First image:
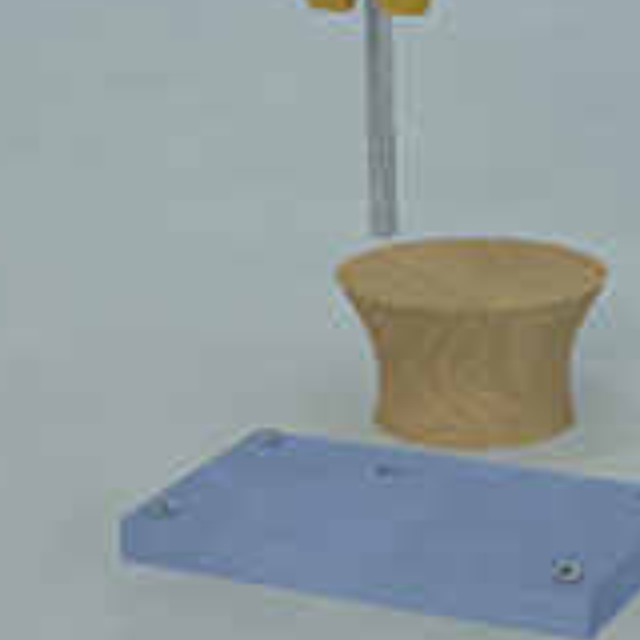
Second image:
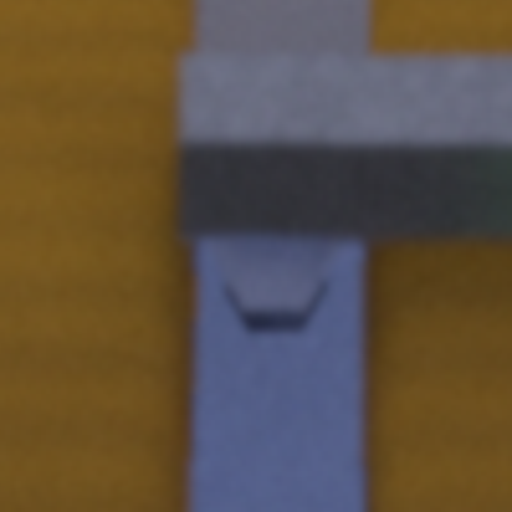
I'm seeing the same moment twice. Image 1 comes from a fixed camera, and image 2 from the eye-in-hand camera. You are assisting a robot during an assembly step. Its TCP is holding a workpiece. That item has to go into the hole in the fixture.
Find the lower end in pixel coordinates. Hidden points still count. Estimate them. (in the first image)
(383,234)
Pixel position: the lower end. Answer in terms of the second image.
(274,252)
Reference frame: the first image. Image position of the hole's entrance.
(390,470)
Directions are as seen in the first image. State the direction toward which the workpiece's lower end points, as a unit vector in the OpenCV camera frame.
[0.05, 0.98, 0.19]
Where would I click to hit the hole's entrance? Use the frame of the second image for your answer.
(275,285)
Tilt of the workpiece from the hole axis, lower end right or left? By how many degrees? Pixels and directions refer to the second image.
0°
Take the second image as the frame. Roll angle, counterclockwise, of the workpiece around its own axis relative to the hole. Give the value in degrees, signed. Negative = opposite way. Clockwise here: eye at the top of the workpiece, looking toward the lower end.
0
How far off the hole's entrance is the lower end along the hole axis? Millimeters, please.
43.6 mm
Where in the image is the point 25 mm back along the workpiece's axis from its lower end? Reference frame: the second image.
(277,224)
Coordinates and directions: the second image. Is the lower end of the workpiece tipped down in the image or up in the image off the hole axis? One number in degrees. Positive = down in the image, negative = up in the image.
0
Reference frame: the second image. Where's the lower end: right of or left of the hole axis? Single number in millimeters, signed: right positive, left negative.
0.0
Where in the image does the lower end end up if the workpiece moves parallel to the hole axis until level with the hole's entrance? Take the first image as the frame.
(389,470)
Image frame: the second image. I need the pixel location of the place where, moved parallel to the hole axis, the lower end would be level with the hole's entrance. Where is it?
(275,286)
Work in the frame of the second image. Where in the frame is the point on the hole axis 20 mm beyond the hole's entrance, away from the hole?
(275,271)
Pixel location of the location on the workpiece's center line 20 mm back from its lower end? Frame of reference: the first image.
(380,124)
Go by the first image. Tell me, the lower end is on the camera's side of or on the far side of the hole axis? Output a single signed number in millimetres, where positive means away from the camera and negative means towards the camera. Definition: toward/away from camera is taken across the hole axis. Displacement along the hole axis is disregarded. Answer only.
-0.1
